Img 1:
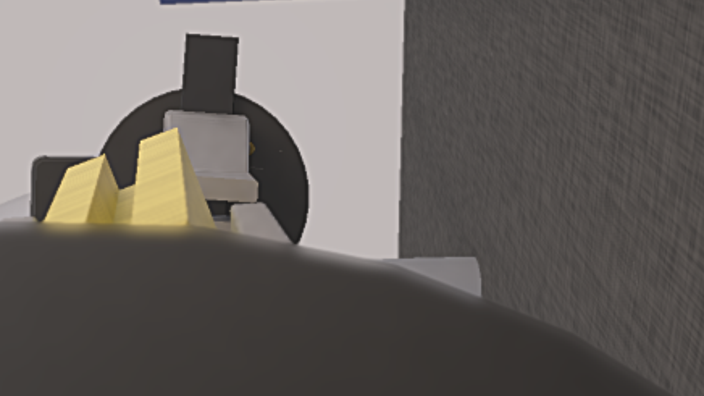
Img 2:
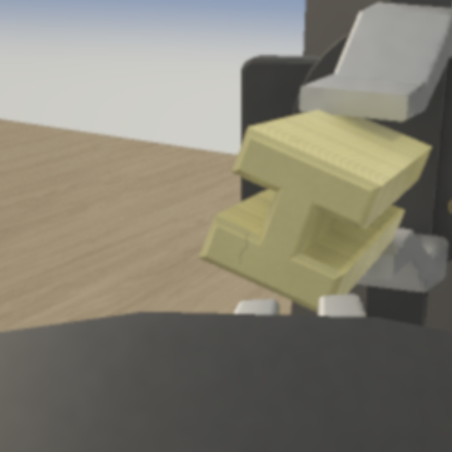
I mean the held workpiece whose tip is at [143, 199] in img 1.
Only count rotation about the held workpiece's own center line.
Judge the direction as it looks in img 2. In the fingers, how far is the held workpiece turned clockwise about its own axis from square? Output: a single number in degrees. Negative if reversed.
18
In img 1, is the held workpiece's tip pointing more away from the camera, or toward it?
Away
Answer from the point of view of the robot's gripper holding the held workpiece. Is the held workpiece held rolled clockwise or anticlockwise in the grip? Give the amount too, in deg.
Anticlockwise, 18 degrees
